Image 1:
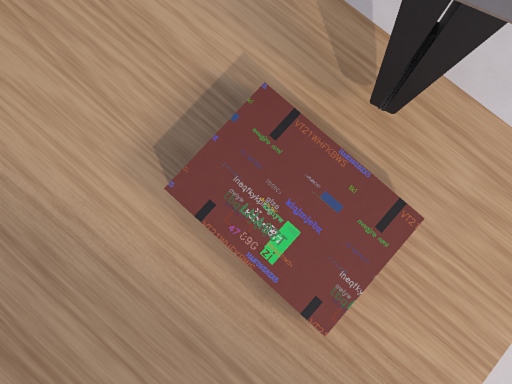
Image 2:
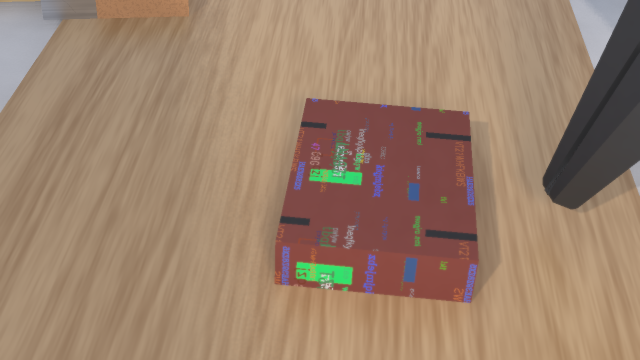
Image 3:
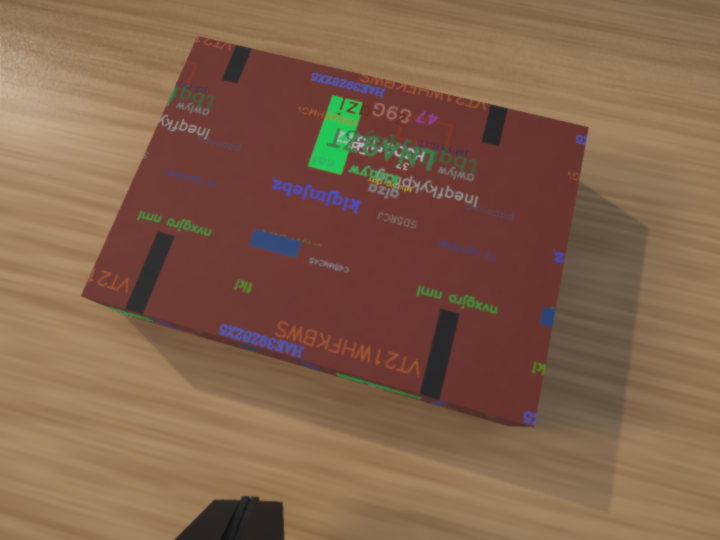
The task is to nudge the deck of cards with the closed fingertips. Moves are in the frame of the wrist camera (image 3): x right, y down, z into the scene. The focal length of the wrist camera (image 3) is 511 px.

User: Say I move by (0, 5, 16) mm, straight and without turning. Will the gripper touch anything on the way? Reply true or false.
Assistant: true
